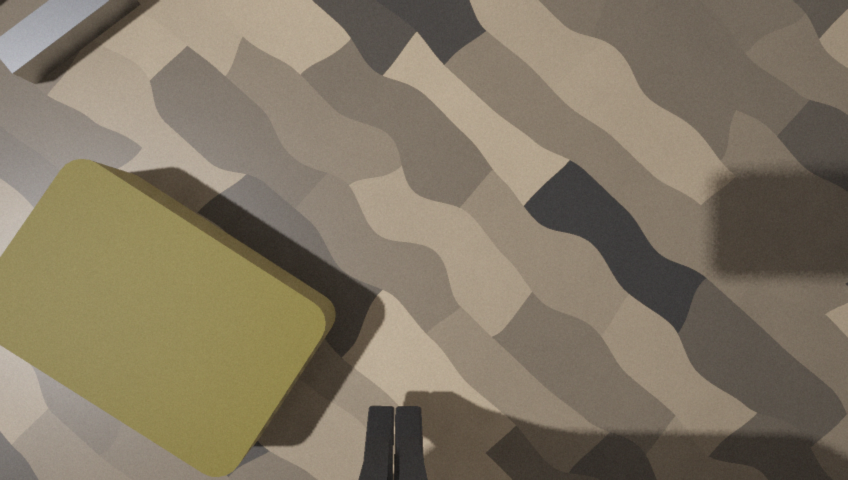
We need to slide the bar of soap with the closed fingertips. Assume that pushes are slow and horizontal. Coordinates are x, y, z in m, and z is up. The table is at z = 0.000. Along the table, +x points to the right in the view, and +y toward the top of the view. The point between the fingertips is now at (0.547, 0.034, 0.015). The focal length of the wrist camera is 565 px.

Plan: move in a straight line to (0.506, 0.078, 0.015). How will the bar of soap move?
It slides, and turns counterclockwise by about 25° (seen from above).

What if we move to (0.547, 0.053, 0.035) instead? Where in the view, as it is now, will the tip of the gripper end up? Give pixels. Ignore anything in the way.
(394, 370)
